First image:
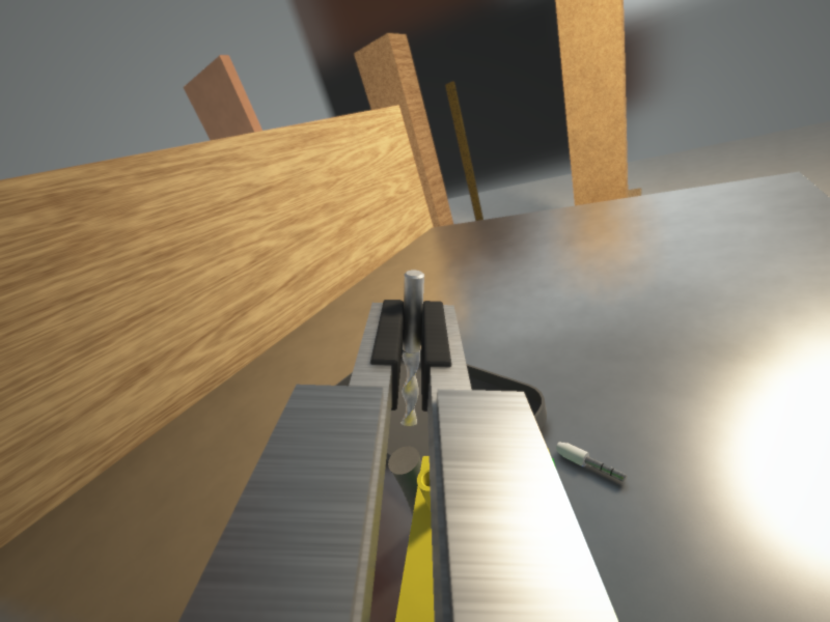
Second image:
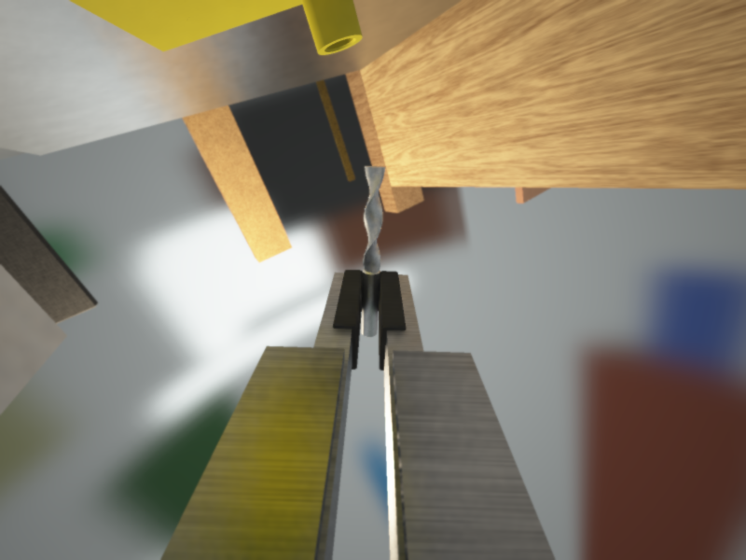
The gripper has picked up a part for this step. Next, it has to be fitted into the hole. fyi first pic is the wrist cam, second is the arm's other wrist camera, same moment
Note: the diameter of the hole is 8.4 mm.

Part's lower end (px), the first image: [408, 423]
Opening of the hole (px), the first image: [430, 477]
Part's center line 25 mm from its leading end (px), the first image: [410, 377]
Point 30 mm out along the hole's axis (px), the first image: [411, 433]
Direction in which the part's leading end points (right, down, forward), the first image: [-0.03, 0.89, 0.45]
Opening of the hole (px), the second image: [340, 45]
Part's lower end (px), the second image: [375, 166]
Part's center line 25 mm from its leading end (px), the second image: [372, 237]
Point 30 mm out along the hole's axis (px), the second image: [371, 153]
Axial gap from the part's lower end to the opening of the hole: 34.5 mm
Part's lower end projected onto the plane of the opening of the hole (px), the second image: [340, 46]
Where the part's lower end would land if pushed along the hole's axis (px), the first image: [430, 474]
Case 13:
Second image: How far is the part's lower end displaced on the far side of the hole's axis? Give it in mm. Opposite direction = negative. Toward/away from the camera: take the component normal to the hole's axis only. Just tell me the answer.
1.8
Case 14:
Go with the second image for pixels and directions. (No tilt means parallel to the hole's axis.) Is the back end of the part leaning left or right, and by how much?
Left, 19°
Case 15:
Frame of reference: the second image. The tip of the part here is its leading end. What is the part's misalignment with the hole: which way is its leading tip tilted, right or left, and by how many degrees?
Right, 19 degrees
